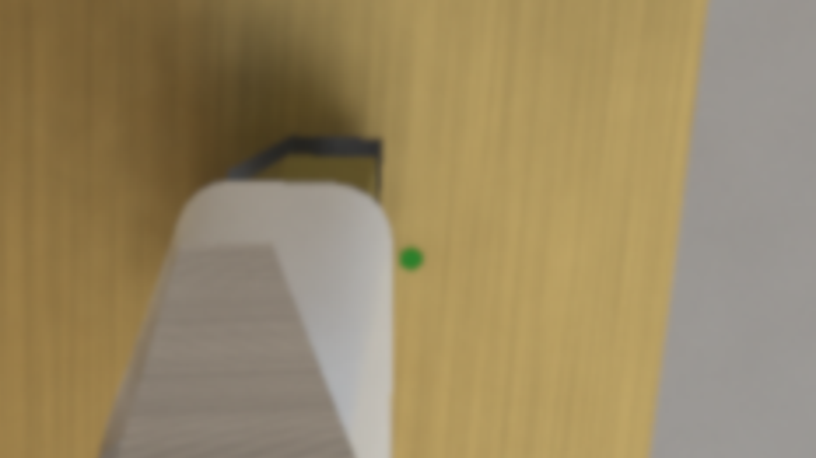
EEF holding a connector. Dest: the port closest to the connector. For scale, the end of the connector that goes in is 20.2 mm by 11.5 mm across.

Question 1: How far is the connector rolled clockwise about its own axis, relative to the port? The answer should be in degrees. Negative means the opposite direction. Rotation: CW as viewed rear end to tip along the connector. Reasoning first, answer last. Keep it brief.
Across its tip, its midline runs from (233, 270) to (376, 275)
Matched to the port, that would run from (233, 266) to (376, 279)
So it's rolled about 3° counterclockwise
Answer: -3
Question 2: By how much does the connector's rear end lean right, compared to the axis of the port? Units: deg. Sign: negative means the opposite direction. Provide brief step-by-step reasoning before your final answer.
Tip at (304, 273)
10 mm back along its center line: (291, 327)
If it were straight, that would be at (308, 332)
The difference has a component of 17.1 px left
At about 13.0 px/mm, that's 17.1 / 13.0 = 1.3 mm
Its rear end leans asin(1.3 / 10) = 7° that way, so its tip points right
Answer: -7
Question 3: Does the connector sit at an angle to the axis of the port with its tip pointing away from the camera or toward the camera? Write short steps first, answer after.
Tip at (304, 273)
10 mm back along its center line: (291, 327)
If it were straight, that would be at (308, 332)
The difference has a component of 6.3 px toward the camera
At about 11.44 px/mm, that's 6.3 / 11.44 = 0.6 mm
Its rear end leans asin(0.6 / 10) = 3° that way, so its tip points away from the camera
Answer: Away
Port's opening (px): (301, 254)
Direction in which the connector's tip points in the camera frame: [0.11, -0.50, 0.86]
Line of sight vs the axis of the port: 27°
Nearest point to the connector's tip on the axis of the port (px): (302, 271)
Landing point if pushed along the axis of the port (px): (303, 256)
